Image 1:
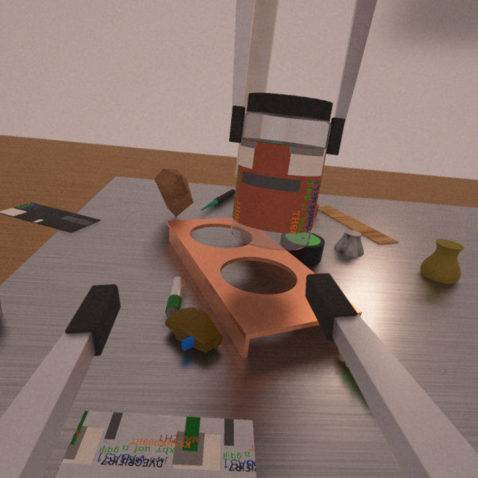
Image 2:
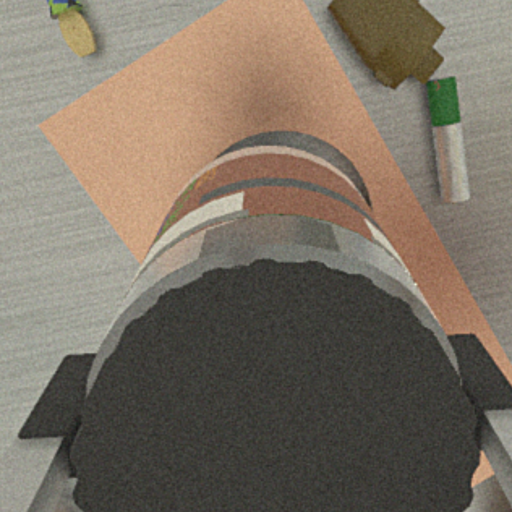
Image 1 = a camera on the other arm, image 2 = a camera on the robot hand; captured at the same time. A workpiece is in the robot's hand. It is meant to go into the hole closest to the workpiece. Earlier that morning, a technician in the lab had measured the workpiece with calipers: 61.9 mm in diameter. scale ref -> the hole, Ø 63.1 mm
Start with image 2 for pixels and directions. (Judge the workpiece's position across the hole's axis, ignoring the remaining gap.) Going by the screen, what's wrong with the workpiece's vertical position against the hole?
It's low

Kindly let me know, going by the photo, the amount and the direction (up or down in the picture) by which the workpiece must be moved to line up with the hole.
Up, 1.2 mm

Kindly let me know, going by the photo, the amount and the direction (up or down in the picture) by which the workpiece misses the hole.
Down, 1.2 mm

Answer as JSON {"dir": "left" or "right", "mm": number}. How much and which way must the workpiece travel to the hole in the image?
{"dir": "right", "mm": 4.6}

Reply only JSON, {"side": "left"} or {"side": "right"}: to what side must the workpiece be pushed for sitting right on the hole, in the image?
{"side": "right"}

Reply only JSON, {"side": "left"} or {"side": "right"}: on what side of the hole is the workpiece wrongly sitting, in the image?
{"side": "left"}

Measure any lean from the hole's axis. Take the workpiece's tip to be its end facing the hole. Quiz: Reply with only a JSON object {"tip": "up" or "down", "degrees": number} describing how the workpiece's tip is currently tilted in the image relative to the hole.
{"tip": "up", "degrees": 5}

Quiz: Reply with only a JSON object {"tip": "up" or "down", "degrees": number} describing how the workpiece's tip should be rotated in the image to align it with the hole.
{"tip": "down", "degrees": 5}
